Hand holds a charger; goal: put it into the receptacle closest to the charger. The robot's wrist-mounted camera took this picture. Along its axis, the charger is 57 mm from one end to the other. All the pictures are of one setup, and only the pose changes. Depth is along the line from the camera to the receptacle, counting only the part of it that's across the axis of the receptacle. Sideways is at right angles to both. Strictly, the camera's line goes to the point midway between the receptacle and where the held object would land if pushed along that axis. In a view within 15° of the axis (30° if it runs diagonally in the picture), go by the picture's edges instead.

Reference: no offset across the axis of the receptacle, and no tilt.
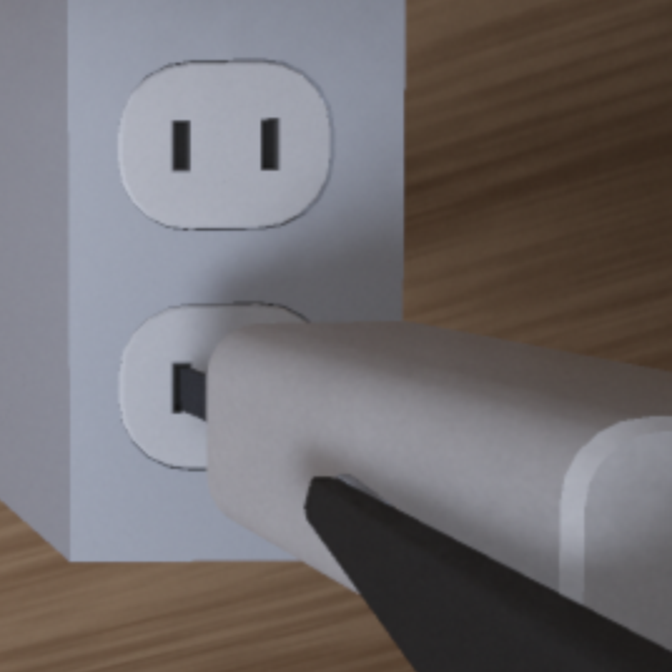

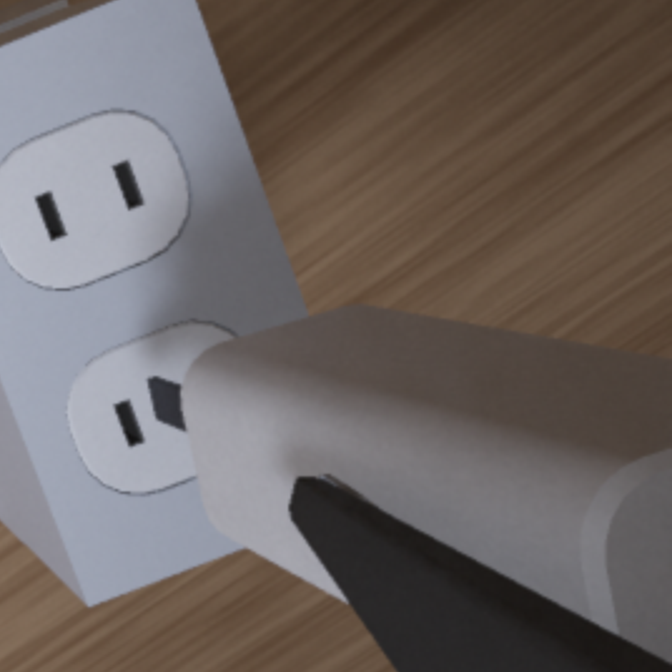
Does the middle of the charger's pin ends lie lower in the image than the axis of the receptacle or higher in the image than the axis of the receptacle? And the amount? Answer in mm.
Higher, 5 mm

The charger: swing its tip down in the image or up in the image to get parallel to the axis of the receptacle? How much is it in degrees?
Up, 3°

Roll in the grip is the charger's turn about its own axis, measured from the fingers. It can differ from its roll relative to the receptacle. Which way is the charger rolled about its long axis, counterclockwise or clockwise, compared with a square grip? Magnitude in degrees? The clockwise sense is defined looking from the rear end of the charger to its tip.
Counterclockwise, 14°

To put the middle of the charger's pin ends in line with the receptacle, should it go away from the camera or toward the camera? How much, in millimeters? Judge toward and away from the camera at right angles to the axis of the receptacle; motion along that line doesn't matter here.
Away, 5 mm
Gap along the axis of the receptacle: 9 mm

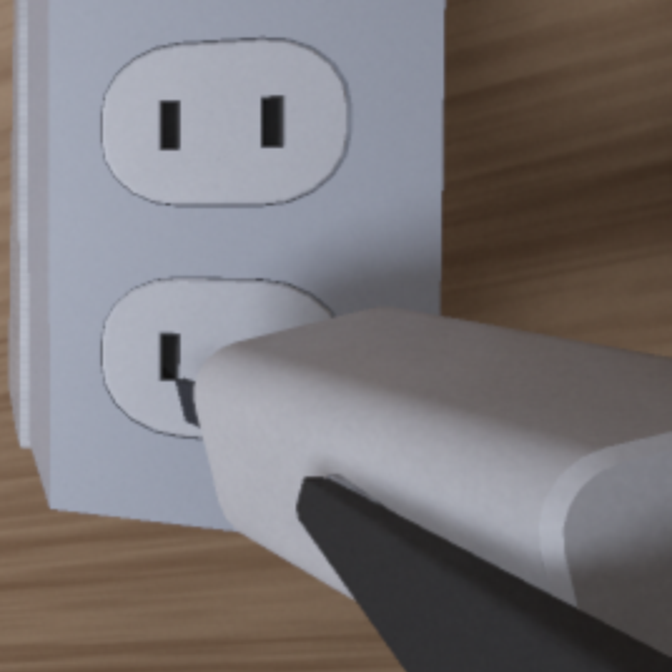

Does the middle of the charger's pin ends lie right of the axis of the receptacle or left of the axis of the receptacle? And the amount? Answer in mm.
0 mm

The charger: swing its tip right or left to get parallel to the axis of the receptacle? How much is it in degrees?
Right, 21°

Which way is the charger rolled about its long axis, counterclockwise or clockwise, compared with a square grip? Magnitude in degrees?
Counterclockwise, 13°

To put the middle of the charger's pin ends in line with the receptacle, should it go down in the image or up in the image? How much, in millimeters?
Up, 3 mm
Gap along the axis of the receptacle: 4 mm
